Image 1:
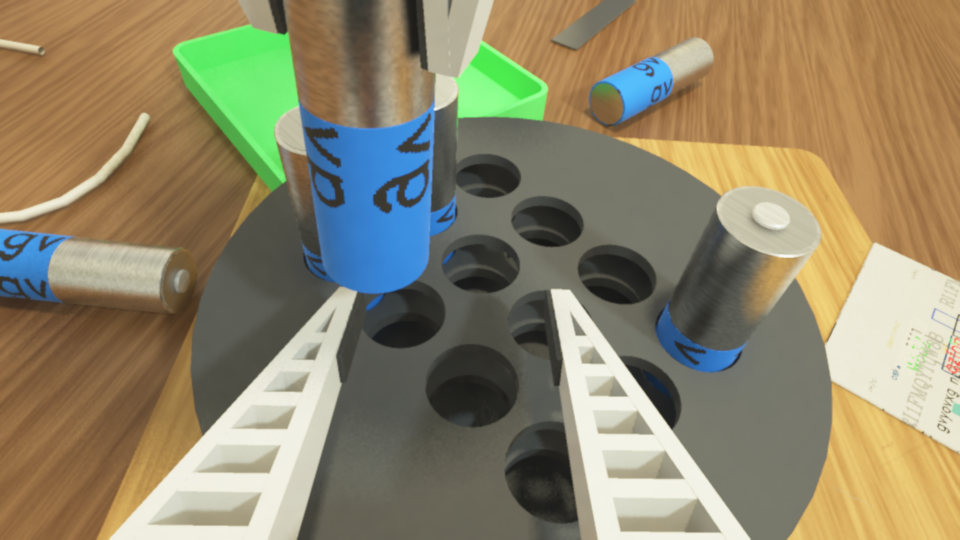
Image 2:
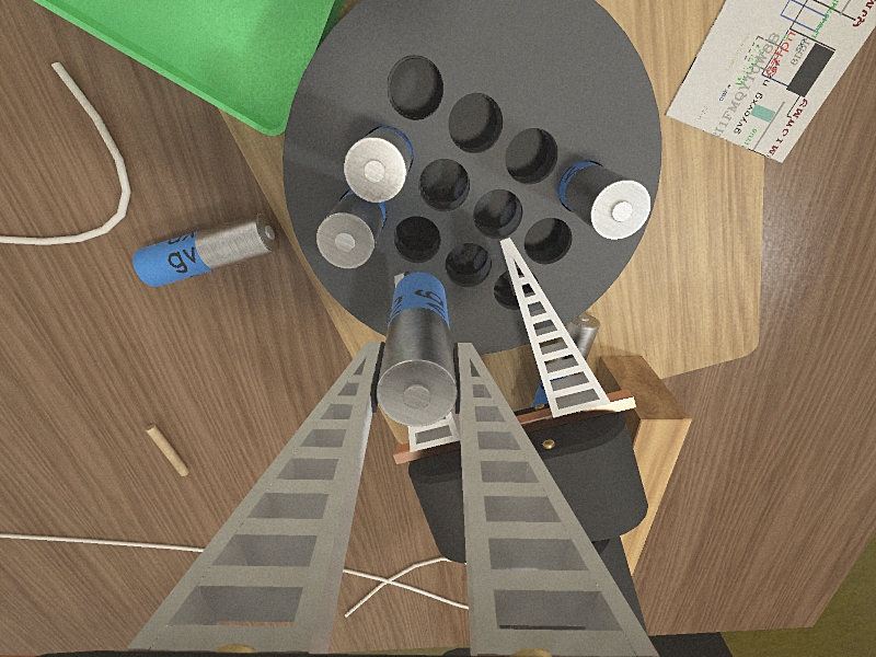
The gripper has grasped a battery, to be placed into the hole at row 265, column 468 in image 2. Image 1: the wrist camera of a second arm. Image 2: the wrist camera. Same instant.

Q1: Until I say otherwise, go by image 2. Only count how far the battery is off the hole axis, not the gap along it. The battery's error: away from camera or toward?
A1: Toward the camera.
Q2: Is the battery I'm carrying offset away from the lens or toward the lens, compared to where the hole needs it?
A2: It's offset toward the lens.
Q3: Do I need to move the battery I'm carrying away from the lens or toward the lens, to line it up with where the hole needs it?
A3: I need to move it away from the lens.
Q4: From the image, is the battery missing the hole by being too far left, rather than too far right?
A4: Yes
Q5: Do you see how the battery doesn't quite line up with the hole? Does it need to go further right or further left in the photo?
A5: It needs to go further right.
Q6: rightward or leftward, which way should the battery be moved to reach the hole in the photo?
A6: rightward
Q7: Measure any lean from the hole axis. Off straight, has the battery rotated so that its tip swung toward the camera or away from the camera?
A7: Away from the camera
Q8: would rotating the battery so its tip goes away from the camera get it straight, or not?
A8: no
